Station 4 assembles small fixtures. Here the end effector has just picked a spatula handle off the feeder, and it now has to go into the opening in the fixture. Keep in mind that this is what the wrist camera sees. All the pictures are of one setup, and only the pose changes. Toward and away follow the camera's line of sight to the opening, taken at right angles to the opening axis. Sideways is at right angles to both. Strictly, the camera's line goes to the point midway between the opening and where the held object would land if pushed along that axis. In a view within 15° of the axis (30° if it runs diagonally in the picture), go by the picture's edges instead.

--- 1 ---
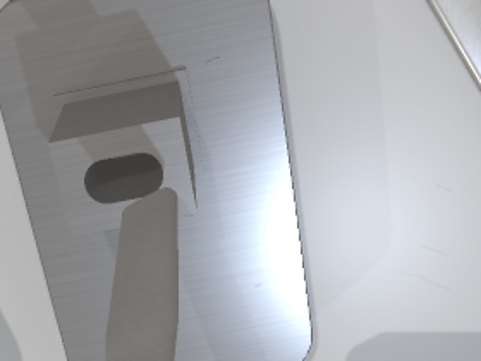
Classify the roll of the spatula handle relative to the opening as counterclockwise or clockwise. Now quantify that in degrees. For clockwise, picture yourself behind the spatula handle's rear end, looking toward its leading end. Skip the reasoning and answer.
Counterclockwise, 16 degrees

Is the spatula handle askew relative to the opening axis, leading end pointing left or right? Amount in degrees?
0 degrees

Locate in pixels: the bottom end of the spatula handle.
(150,201)

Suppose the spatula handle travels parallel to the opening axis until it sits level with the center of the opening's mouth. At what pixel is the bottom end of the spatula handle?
(150,191)

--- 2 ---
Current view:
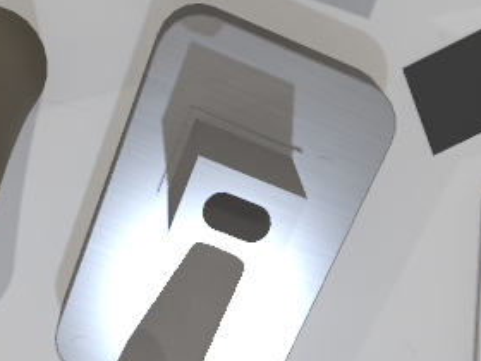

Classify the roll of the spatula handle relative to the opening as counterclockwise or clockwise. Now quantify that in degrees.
Counterclockwise, 1 degree

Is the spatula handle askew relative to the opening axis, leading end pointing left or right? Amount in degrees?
Right, 9 degrees

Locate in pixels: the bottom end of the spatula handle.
(219,255)

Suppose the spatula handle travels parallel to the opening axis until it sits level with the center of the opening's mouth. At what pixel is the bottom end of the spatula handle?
(214,209)

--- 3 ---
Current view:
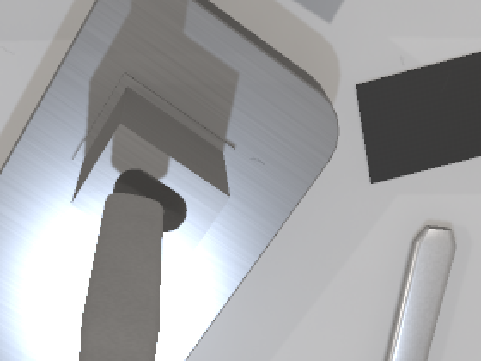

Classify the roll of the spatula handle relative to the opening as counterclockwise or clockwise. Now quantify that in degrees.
Counterclockwise, 21 degrees

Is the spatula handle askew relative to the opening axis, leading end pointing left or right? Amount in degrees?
0 degrees

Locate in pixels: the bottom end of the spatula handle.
(135,201)

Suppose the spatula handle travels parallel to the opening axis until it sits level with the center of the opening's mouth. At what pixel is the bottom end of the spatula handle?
(136,190)

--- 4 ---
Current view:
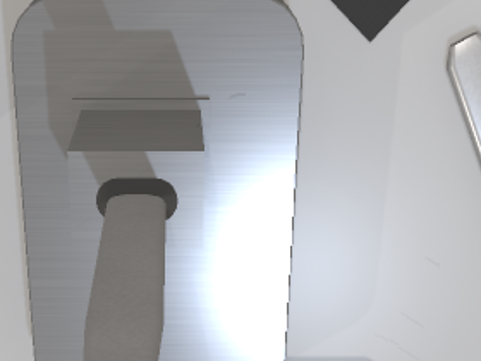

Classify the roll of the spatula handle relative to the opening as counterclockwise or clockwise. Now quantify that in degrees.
0 degrees

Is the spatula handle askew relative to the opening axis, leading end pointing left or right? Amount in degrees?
0 degrees

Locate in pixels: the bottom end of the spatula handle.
(136,201)

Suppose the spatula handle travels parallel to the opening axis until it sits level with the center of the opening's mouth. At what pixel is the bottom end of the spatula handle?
(136,200)

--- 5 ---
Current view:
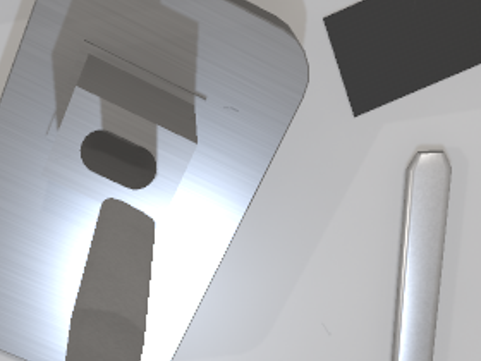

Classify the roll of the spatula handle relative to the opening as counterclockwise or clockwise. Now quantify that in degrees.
Clockwise, 3 degrees

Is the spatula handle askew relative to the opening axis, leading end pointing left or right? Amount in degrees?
Right, 1 degree

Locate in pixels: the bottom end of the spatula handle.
(129,211)

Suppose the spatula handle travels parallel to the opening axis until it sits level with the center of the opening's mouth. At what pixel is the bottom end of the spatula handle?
(131,196)

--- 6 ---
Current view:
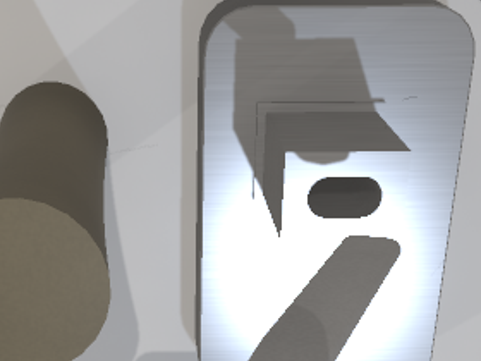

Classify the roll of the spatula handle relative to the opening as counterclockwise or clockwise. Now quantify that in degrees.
0 degrees

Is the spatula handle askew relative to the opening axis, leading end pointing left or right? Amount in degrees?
Right, 15 degrees

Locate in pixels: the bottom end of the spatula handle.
(374,242)

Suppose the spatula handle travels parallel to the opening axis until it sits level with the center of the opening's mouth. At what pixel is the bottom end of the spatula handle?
(352,205)

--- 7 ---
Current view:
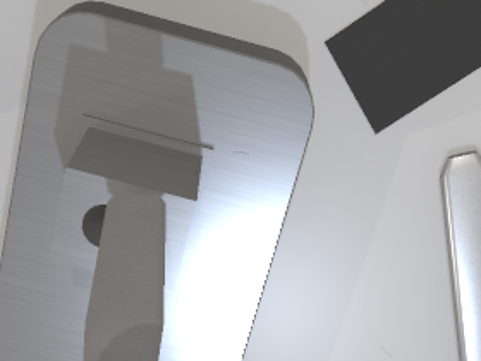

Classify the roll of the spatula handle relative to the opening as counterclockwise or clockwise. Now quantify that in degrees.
Counterclockwise, 14 degrees

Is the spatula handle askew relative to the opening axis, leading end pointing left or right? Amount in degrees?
Left, 3 degrees

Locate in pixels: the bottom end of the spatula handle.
(136,201)

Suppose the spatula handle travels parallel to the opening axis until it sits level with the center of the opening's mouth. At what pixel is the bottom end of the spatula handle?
(137,199)

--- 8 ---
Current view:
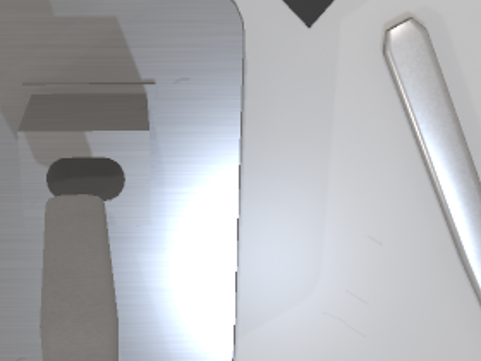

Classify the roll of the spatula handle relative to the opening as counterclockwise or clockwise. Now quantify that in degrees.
0 degrees

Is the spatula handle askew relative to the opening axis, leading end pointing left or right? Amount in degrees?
Left, 3 degrees

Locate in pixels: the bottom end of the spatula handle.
(75,201)

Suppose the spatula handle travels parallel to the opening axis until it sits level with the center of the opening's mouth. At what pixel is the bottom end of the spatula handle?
(77,185)
